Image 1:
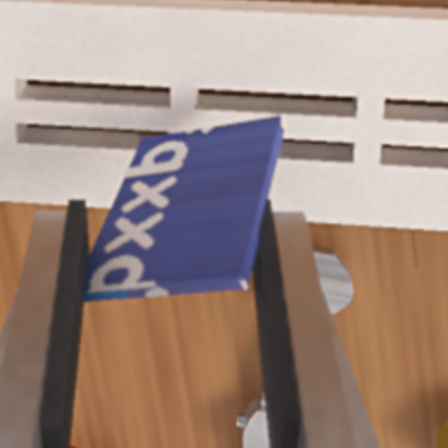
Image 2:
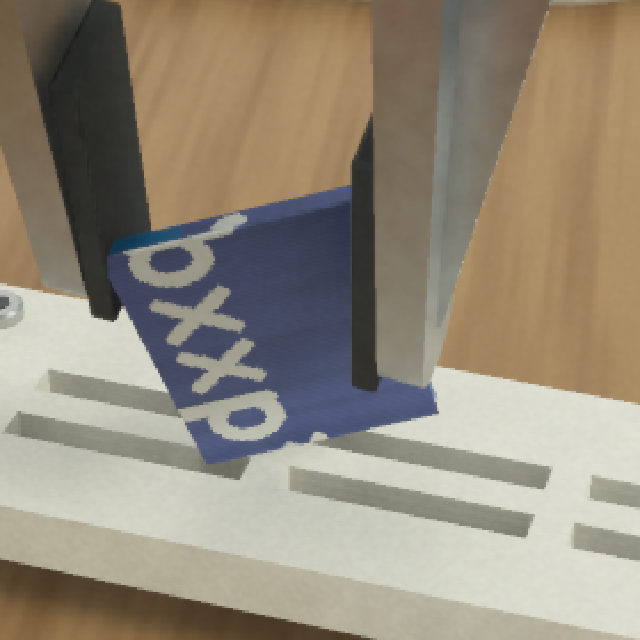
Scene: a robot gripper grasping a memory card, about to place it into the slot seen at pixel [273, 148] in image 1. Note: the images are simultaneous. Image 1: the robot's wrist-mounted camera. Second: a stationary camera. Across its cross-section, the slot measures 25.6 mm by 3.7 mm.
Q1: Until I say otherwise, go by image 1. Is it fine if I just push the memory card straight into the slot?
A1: No. Swing the memory card's tail end 8 deg right and 18 deg closer to the camera, pivoting on its leading end. Roll it 21 deg clockwise, as seen from its tail end. Shift the memory card 10 mm right and 3 mm farther from the camera. Then guide it straight in.
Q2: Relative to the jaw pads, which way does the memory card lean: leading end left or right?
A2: Right
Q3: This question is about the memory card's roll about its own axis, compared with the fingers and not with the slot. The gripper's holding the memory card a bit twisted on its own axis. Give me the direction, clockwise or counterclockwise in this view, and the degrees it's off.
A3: Counterclockwise, 23°
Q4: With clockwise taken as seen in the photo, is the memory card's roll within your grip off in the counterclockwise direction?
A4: Yes
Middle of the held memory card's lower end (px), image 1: [211, 131]
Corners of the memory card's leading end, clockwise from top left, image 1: [142, 137], [281, 113], [286, 124], [147, 147]
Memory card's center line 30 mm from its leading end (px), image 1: [160, 279]
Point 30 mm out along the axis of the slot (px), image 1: [275, 243]
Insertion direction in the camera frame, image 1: [0.11, -0.23, 0.97]
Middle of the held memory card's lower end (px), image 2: [322, 432]
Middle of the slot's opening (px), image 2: [405, 501]
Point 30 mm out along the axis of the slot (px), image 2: [408, 248]
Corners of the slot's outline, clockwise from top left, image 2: [288, 465], [534, 514], [525, 538], [276, 488]
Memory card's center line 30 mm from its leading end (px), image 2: [235, 235]
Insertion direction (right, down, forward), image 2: [-0.03, 0.76, 0.65]
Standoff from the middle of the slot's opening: 4 mm
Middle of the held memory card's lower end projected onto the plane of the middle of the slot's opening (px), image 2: [322, 459]
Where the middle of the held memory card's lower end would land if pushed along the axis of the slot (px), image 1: [213, 122]
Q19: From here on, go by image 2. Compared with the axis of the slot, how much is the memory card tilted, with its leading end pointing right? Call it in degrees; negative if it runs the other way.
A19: +14
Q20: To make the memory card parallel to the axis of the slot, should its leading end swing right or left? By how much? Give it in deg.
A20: Left, 14 deg
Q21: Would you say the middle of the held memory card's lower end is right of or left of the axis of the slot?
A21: Left
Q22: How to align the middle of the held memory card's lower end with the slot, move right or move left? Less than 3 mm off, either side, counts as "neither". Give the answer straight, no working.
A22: Right
